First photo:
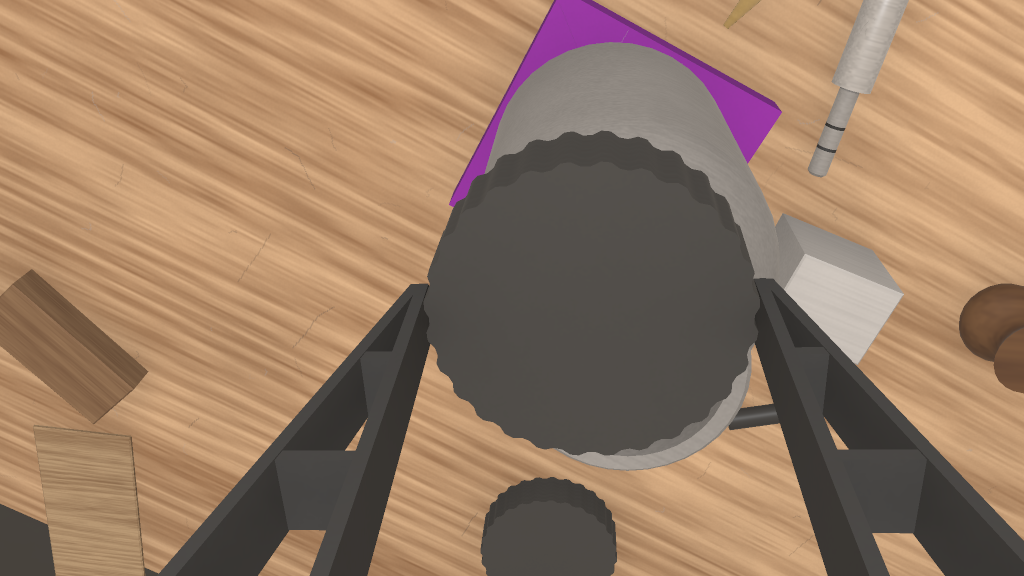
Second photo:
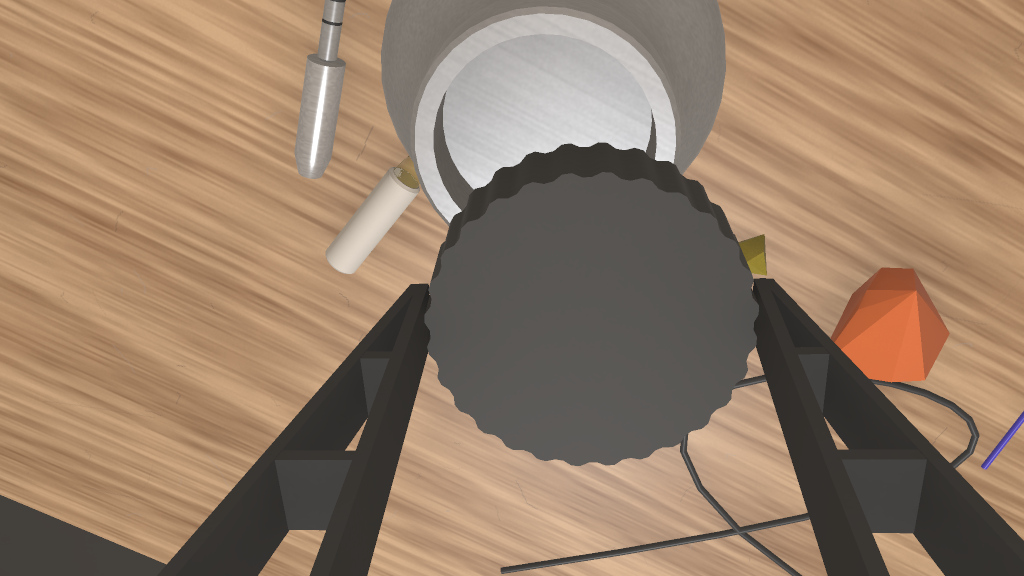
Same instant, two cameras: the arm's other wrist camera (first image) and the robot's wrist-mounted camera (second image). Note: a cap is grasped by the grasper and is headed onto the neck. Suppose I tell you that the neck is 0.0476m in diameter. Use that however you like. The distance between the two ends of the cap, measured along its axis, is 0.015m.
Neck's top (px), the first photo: [628, 373]
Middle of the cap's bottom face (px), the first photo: [590, 279]
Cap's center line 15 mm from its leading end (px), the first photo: [589, 320]
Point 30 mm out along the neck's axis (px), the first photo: [636, 464]
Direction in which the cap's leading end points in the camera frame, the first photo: [0.09, -0.45, 0.89]
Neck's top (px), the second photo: [544, 146]
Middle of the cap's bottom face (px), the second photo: [587, 289]
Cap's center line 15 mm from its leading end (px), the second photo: [590, 330]
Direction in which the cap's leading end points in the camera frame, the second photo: [0.04, -0.44, 0.90]
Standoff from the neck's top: 8.3 mm
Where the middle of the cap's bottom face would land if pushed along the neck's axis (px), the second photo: [587, 269]
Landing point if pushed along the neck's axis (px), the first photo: [590, 260]
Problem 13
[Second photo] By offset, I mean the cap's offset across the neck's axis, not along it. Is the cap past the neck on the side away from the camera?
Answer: Yes
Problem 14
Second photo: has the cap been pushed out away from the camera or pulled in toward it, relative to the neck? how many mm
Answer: pushed out away from the camera, 23.7 mm
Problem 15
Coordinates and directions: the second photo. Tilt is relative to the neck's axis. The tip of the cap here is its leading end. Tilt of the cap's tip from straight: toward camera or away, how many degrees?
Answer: Away, 2.1°
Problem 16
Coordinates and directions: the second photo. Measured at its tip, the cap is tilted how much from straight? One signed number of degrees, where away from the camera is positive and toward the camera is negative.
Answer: +2.1°
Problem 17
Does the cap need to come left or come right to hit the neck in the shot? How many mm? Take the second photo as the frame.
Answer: Left, 8.5 mm
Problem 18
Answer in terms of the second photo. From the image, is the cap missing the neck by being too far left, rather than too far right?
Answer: No
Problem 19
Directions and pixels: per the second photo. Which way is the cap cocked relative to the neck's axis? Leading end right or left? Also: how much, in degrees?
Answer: Left, 1.2 degrees
